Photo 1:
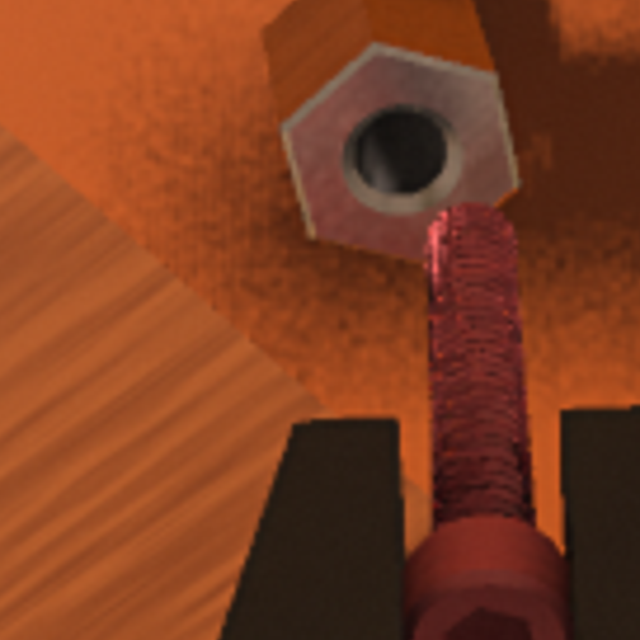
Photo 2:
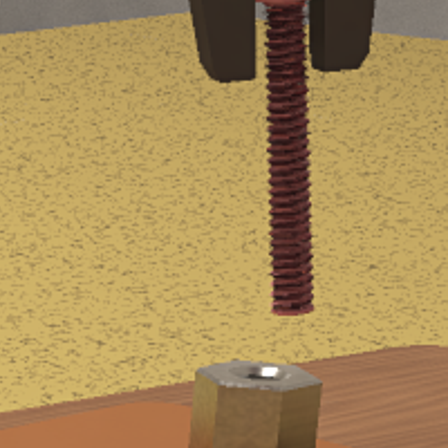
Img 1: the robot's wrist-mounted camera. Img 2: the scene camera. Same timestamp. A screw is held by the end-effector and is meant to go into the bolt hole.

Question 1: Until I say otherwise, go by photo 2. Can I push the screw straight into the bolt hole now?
Not yet. Tilt the screw's tail end 7 degrees right, pivoting on its tip. Shift the screw 3.1 mm left and 0.7 mm away from the camera. Then guide it straight in.
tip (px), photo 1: x=471, y=240
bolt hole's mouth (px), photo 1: x=402, y=160
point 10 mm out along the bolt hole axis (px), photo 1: x=425, y=245
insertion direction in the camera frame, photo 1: [-0.17, -0.60, 0.78]
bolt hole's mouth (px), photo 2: x=258, y=373
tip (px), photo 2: x=292, y=311
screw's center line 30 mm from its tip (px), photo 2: x=285, y=40
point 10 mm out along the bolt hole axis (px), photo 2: x=267, y=286
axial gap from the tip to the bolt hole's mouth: 7.4 mm
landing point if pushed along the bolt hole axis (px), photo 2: x=286, y=376
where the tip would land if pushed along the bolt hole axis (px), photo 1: x=452, y=177

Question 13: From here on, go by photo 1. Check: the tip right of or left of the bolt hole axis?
right

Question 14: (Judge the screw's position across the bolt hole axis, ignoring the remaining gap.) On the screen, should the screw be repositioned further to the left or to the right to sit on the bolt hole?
It should be repositioned further to the left.

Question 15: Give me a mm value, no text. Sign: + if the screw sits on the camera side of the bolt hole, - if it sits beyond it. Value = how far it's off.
-1.9

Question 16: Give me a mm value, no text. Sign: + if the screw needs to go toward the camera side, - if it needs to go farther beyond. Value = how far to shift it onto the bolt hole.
1.9
